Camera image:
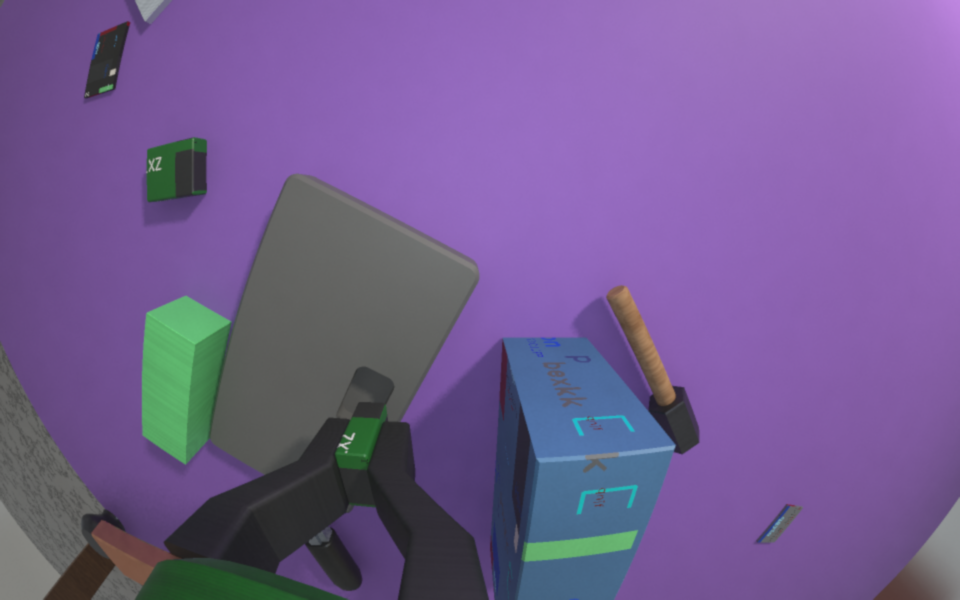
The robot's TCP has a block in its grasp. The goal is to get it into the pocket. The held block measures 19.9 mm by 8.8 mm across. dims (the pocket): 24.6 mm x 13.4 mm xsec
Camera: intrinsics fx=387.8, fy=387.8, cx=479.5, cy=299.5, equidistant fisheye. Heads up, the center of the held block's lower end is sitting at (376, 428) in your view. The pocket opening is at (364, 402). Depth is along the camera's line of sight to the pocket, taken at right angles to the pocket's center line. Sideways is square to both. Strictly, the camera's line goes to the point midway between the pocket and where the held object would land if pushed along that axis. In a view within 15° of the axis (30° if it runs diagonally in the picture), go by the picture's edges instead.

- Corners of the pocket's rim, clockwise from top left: (359, 362), (397, 382), (369, 437), (333, 420)
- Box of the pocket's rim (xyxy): [333, 362, 397, 437]
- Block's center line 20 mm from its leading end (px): (360, 471)
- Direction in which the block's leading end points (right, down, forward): [-0.01, -0.31, 0.95]
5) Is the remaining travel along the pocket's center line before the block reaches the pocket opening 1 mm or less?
No
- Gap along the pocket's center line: 8 mm
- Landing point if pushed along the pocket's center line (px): (380, 415)
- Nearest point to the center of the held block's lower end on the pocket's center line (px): (358, 414)
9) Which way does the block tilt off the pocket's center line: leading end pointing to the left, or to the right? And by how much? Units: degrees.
0 deg
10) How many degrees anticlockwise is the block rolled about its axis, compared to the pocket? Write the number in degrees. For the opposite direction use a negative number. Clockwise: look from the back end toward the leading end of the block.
29
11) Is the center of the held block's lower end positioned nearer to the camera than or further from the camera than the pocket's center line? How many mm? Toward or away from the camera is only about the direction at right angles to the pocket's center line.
Further, 2 mm
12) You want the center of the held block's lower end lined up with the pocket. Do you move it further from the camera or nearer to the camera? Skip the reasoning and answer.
Nearer
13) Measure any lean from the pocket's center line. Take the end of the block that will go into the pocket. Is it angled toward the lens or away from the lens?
Toward the lens
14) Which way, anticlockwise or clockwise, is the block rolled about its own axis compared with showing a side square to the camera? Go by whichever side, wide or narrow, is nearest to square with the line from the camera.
Anticlockwise
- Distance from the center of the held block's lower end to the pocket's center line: 7 mm
